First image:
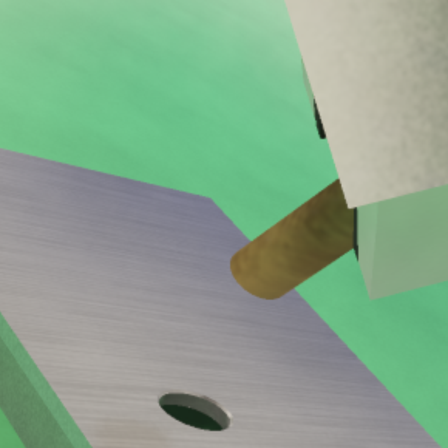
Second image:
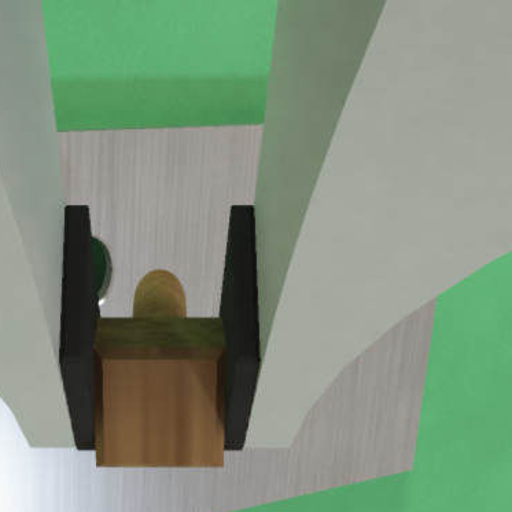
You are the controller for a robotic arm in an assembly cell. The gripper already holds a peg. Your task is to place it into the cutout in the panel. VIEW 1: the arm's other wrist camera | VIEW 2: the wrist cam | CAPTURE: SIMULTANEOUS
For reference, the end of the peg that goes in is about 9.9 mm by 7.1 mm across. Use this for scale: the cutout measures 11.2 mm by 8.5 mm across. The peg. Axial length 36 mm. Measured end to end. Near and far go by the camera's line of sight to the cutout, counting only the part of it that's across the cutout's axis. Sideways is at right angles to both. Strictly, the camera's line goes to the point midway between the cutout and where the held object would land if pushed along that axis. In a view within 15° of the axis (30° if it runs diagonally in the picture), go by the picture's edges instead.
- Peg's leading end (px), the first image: (259, 274)
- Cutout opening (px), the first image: (196, 409)
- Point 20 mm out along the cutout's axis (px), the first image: (261, 288)
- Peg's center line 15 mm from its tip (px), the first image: (339, 218)
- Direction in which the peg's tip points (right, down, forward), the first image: [-0.71, 0.38, 0.59]
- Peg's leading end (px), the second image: (159, 304)
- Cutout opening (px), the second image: (88, 273)
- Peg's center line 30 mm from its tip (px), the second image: (159, 389)
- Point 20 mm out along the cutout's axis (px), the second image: (152, 311)
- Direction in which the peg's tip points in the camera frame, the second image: [0.00, -0.38, 0.93]
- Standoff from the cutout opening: 2.2 cm
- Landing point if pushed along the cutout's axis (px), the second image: (88, 263)
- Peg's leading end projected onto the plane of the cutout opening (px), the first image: (187, 409)
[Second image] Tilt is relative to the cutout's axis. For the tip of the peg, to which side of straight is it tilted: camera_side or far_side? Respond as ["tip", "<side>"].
["tip", "far_side"]
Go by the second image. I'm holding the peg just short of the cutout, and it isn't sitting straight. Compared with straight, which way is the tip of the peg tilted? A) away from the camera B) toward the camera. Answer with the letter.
A
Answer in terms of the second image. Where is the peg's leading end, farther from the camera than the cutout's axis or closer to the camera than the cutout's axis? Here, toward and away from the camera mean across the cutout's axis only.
Closer
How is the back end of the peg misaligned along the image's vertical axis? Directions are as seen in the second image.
Tilted down
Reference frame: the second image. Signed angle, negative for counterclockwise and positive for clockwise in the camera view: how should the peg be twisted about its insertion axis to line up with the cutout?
3°
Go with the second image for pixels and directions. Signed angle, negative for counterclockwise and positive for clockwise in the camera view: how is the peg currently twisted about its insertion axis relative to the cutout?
-3°
